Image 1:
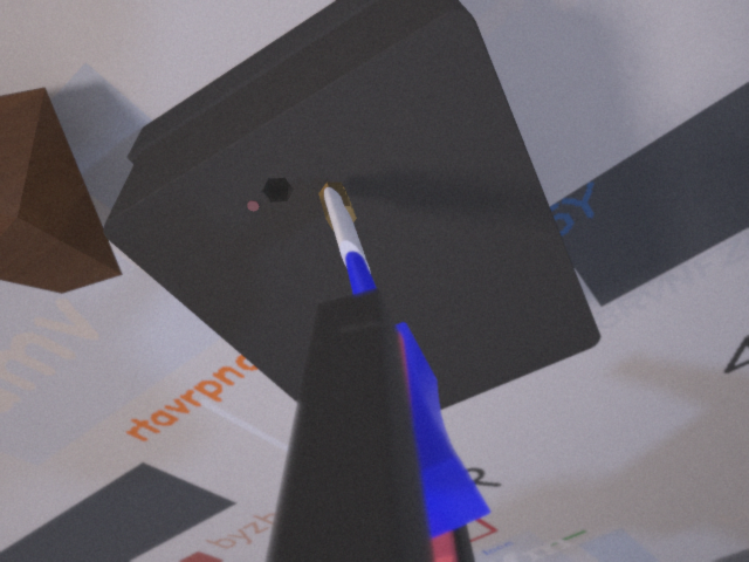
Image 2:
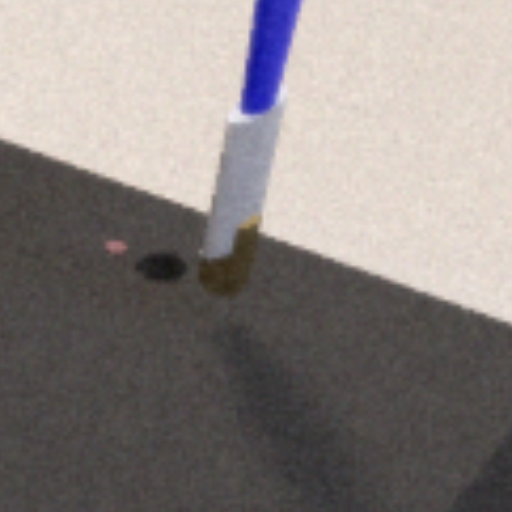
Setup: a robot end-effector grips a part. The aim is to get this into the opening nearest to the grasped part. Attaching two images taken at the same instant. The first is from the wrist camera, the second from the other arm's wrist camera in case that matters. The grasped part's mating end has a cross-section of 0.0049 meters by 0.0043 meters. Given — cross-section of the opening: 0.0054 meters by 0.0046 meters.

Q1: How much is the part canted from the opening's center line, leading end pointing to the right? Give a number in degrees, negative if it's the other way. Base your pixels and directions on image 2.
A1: -6
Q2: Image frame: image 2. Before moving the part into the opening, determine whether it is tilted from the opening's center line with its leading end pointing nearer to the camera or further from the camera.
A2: Further
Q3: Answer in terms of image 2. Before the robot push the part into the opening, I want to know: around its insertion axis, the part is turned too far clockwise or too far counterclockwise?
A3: Too far clockwise
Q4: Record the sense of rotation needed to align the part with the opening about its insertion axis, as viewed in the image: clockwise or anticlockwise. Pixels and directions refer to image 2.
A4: anticlockwise
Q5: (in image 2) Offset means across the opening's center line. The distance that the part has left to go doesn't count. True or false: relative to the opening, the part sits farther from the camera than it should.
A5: False
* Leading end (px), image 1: (333, 193)
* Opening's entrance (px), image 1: (278, 190)
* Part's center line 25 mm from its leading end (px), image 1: (361, 281)
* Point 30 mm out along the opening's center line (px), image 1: (270, 310)
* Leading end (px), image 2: (222, 282)
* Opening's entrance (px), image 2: (161, 266)
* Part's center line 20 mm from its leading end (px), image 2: (256, 112)
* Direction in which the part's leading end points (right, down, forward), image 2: [-0.15, 0.70, 0.70]
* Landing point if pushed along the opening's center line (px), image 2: (220, 313)
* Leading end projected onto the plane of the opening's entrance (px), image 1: (332, 182)
